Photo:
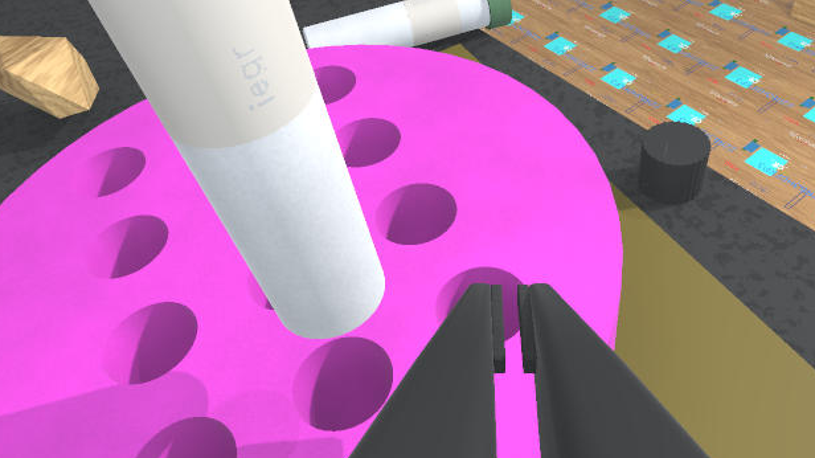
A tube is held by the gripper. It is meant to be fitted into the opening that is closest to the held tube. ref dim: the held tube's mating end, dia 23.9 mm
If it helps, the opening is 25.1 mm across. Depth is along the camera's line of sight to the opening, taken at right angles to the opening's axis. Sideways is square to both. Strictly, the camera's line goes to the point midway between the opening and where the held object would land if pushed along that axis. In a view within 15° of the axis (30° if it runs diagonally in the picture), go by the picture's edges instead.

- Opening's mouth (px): [342, 381]
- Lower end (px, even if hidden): [332, 293]
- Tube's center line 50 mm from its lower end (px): [248, 115]
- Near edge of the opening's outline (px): [362, 422]
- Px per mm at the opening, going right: 4.3
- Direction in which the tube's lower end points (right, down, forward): [0.10, 0.67, 0.73]

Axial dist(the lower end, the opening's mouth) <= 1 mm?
No
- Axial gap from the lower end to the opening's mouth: 28 mm
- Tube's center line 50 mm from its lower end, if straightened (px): [249, 115]
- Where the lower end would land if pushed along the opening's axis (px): [361, 358]
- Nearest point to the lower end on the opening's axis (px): [309, 318]

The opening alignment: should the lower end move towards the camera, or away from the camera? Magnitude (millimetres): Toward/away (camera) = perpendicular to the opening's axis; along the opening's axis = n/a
Towards, 3 mm

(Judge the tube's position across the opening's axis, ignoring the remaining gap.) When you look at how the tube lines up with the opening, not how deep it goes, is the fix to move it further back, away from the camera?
No

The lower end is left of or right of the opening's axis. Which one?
Right

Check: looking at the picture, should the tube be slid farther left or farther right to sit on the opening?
Farther left
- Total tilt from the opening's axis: 0.1°
